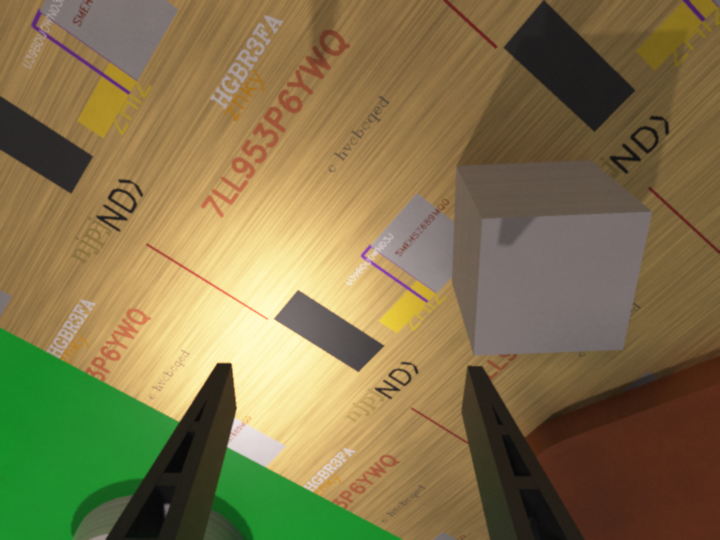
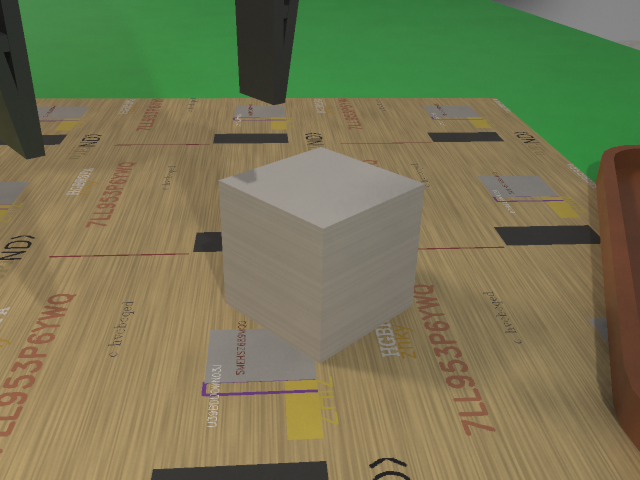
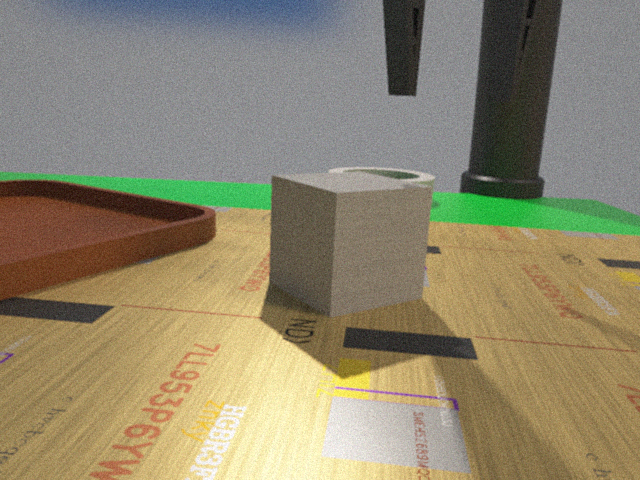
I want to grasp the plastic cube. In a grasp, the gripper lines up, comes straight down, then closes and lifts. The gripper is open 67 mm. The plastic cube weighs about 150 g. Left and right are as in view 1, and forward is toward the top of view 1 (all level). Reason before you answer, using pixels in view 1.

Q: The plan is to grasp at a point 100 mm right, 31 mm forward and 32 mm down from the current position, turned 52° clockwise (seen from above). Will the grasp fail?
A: Open fingertips: (620, 160) and (705, 313)
Their height above the table: 64 mm
Way in: clear.
Between the pads: nothing. They close 9 mm short of it.
Answer: Yes.
